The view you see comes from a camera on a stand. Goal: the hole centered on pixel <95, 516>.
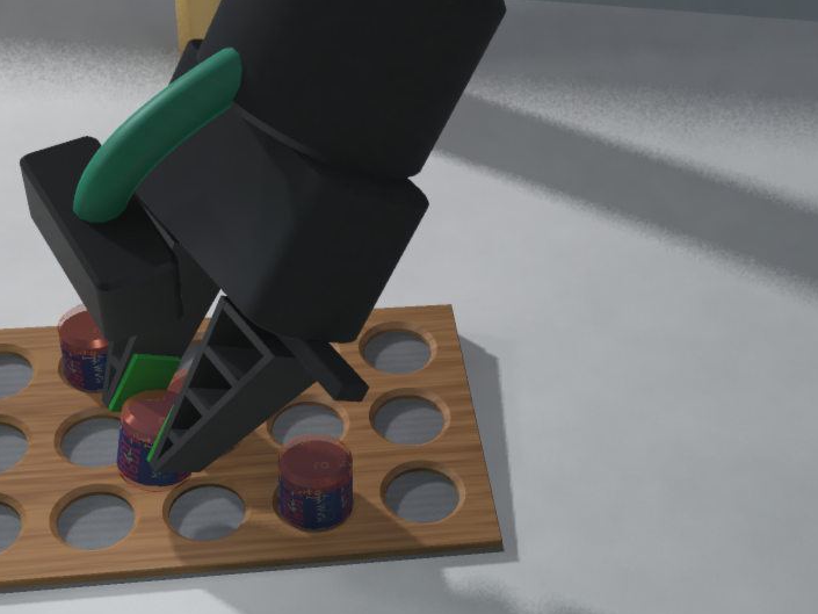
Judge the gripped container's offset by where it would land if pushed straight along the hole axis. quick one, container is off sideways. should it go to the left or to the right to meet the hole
to the left
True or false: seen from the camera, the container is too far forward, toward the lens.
False
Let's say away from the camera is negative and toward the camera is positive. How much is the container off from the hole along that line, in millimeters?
-4.9 mm
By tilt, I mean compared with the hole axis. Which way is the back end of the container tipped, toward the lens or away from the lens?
Away from the lens
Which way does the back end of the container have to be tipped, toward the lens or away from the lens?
Toward the lens
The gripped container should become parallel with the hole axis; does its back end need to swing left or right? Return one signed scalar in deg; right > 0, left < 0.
-11
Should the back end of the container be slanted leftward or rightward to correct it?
It should be slanted leftward.
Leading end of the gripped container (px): (153, 472)
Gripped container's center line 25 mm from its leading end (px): (160, 412)
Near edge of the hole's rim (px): (99, 545)
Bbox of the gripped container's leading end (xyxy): [122, 452, 185, 492]
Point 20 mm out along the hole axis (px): (87, 476)
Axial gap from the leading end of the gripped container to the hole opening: 1.16 cm
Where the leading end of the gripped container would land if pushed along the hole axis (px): (157, 495)
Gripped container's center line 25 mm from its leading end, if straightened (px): (146, 419)
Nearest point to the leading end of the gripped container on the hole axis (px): (90, 493)
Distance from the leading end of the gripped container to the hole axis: 2.15 cm
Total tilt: 13°
